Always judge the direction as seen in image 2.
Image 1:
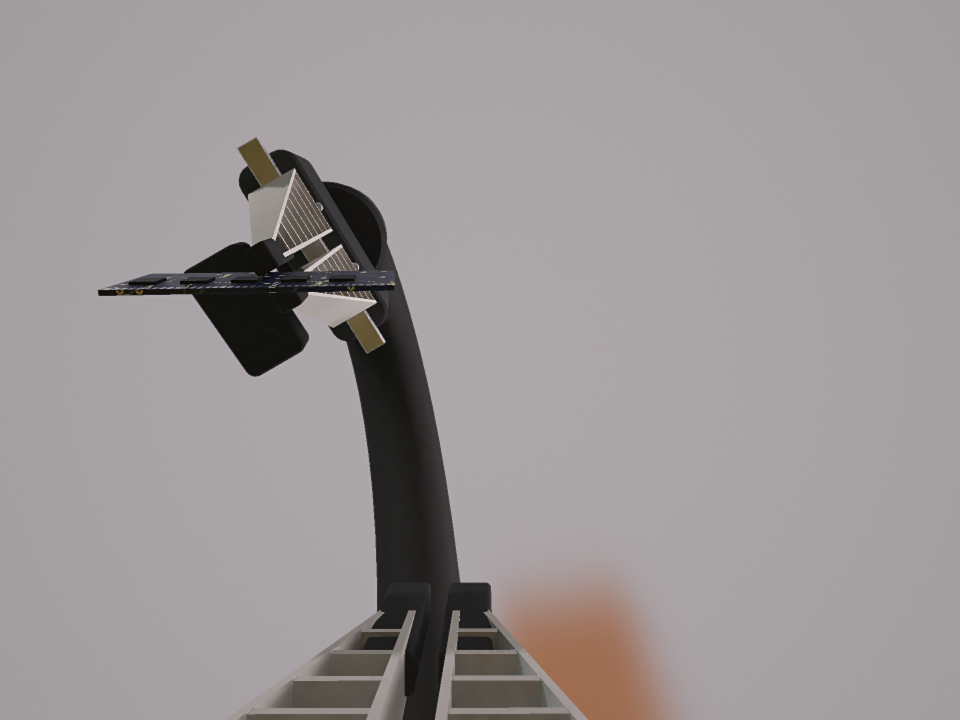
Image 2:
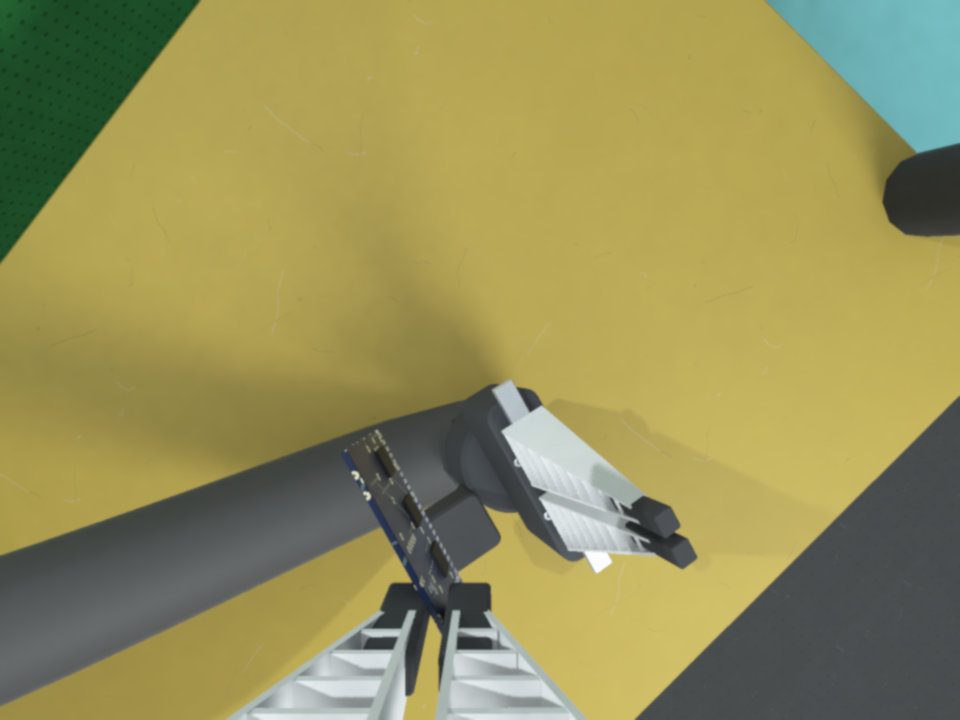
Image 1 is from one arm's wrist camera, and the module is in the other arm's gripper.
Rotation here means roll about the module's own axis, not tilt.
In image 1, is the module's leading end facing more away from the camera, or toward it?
toward
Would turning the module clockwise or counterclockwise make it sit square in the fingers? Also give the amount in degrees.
clockwise, 29 deg
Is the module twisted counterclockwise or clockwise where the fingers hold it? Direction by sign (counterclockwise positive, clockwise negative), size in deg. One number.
29
